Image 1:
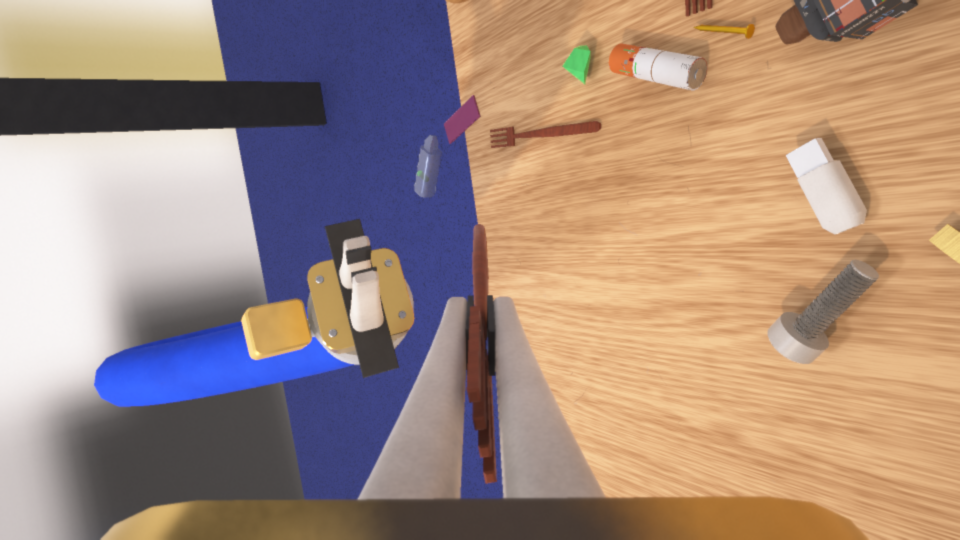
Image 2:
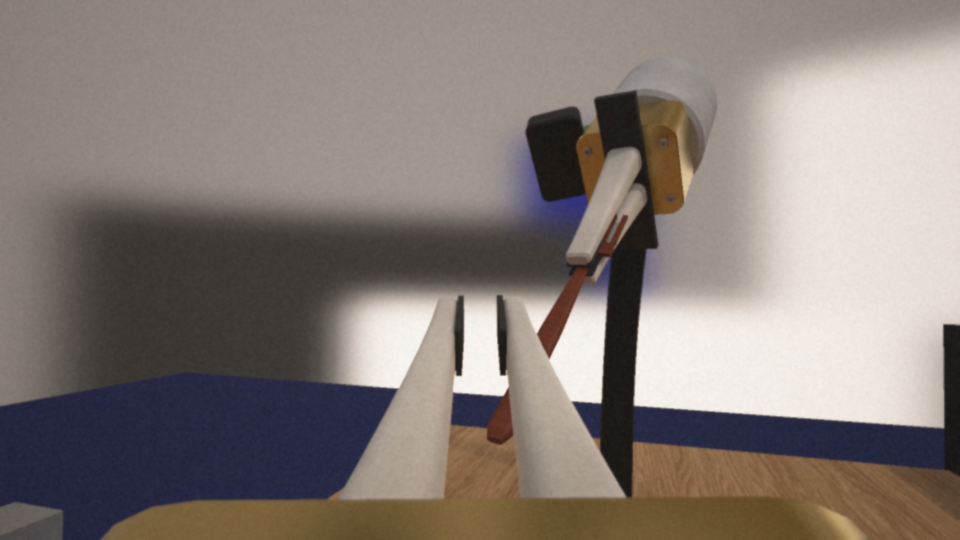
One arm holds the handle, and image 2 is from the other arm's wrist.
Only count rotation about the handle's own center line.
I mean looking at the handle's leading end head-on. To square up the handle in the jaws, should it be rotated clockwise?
No
